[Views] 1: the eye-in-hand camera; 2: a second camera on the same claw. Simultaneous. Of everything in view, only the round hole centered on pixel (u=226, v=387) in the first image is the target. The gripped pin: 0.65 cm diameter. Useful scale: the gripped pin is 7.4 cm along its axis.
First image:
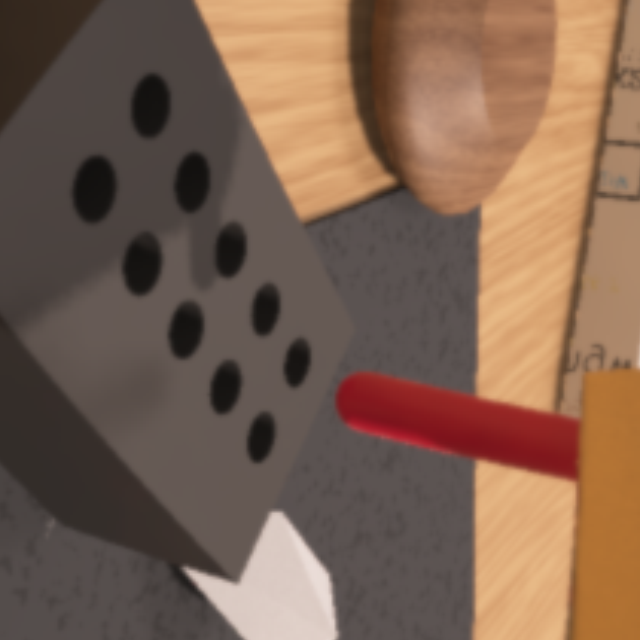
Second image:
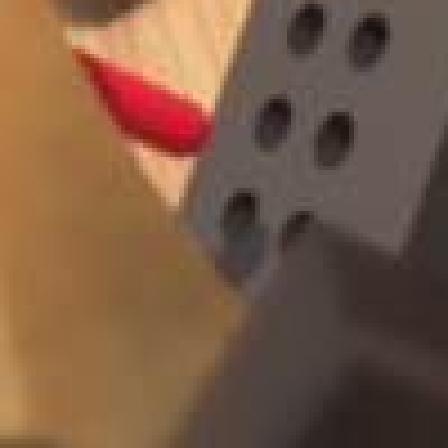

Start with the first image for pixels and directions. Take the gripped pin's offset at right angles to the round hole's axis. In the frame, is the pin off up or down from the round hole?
up
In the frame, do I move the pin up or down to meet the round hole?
down
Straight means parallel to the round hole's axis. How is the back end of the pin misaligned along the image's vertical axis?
Tilted down
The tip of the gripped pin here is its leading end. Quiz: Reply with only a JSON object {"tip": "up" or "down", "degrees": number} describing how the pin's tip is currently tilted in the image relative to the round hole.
{"tip": "up", "degrees": 2.4}
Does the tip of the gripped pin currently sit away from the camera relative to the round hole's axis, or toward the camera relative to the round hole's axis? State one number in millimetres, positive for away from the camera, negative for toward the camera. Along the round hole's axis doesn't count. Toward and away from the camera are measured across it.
-5
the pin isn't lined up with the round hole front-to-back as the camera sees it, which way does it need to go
back, away from the camera
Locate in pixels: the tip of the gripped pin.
x=339, y=394
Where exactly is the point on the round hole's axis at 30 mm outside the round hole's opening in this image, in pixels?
x=459, y=436
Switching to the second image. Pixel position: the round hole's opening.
x=333, y=140
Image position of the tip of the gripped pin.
x=201, y=138
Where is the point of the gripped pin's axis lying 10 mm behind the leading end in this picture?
x=129, y=106
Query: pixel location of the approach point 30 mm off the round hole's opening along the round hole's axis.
x=120, y=55
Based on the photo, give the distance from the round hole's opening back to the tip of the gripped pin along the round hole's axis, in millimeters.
17 mm
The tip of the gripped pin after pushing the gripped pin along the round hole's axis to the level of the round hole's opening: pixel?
x=320, y=183
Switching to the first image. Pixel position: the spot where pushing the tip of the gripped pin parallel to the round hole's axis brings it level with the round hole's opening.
x=208, y=366
